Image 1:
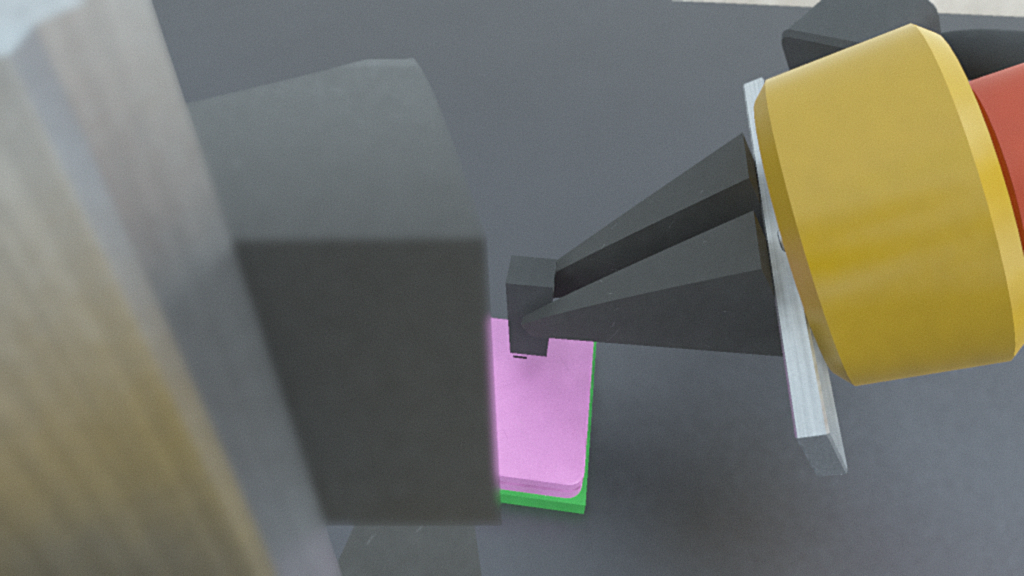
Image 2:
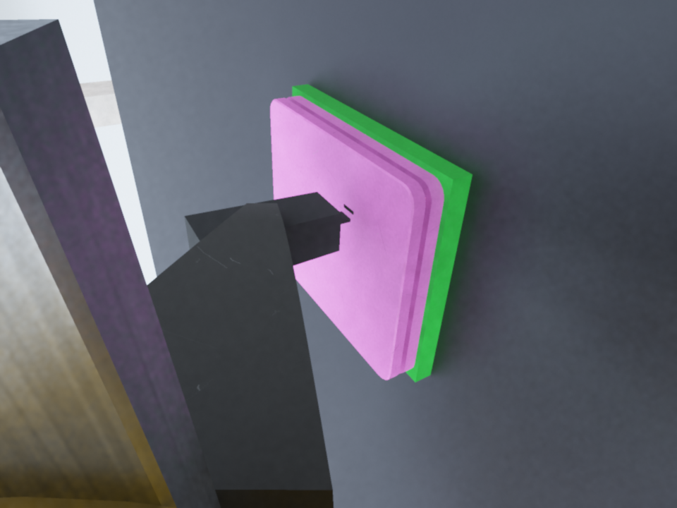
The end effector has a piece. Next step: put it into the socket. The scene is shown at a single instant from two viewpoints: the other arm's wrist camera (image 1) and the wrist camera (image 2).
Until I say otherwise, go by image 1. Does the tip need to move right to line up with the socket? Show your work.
Tip at (530, 352), socket at (520, 357)
Gap along the axis ≈ 2.8 mm
Pushed straight in, it lands at (529, 357)
Its miss has a component of 9.8 px right
Scale that way ≈ 3.03 px/mm
Offset = 9.8 / 3.03 = 3.2 mm
So: No

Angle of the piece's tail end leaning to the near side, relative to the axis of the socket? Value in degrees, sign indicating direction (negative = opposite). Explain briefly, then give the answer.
Tip at (530, 352)
30 mm back along its center line: (531, 288)
If it were straight, that would be at (533, 288)
The difference has a component of 0.6 px to the far side
At about 2.45 px/mm, that's 0.6 / 2.45 = 0.2 mm
Its tail end leans asin(0.2 / 30) = 0° that way
So: 0

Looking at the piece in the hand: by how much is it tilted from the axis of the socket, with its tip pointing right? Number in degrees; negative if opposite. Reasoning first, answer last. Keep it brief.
Tip at (530, 352)
30 mm back along its center line: (531, 288)
If it were straight, that would be at (533, 288)
The difference has a component of 2.3 px left
At about 3.4 px/mm, that's 2.3 / 3.4 = 0.7 mm
Its tail end leans asin(0.7 / 30) = 1° that way, so its tip points right
So: +1
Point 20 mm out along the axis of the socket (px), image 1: (521, 317)
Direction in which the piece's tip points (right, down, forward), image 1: [0.00, 0.70, 0.71]
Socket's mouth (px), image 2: (348, 209)
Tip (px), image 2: (346, 216)
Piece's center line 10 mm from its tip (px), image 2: (309, 225)
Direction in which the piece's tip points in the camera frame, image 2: [0.86, -0.25, 0.44]
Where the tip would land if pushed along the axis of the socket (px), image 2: (355, 213)
